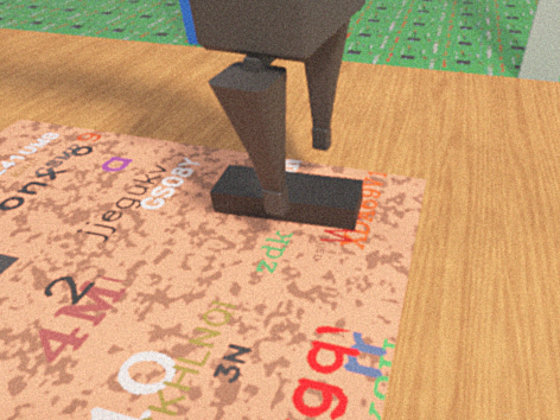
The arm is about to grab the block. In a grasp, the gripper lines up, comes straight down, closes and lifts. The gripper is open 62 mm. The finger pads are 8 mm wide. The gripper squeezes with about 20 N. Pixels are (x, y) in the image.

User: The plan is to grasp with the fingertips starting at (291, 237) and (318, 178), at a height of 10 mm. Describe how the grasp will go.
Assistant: It's held firmly, and lifts cleanly.
